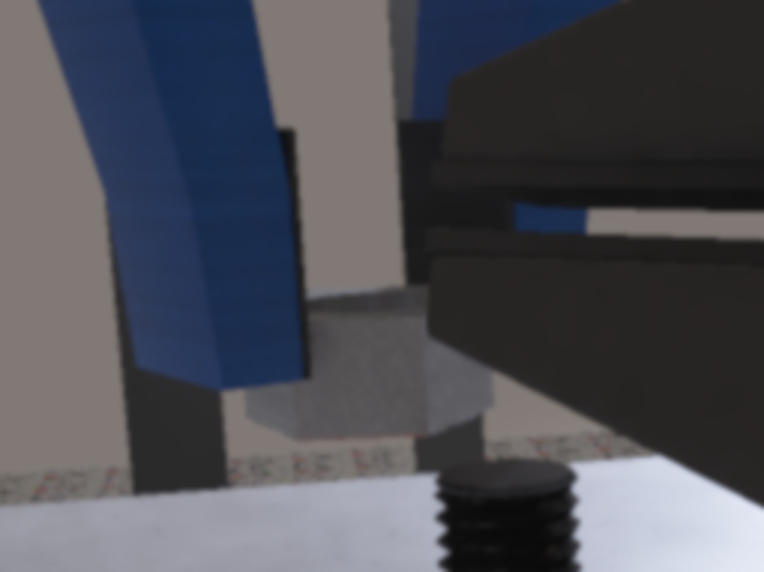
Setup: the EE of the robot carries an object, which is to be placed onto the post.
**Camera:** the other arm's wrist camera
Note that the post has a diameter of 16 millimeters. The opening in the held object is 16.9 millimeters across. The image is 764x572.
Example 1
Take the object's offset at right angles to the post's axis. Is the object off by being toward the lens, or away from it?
Away from the lens, 22.1 mm.
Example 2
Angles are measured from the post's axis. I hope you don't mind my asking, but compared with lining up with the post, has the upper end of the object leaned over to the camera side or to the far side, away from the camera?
Camera side
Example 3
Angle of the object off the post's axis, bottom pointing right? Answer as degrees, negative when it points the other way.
0
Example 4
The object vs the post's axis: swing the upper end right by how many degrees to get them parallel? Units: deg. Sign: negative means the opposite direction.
0
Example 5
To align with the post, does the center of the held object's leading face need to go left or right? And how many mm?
right, 14.9 mm
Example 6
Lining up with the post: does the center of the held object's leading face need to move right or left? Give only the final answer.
right
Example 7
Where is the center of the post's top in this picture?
[505, 472]
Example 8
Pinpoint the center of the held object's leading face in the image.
[370, 415]
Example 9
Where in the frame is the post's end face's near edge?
[509, 487]
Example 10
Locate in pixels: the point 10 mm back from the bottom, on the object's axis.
[365, 332]
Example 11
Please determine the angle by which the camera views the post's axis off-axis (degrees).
78°
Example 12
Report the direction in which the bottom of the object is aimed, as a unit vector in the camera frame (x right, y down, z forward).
[0.03, 0.97, 0.24]
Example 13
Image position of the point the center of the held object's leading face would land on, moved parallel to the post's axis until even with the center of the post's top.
[372, 440]
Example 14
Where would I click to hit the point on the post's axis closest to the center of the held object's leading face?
[504, 444]
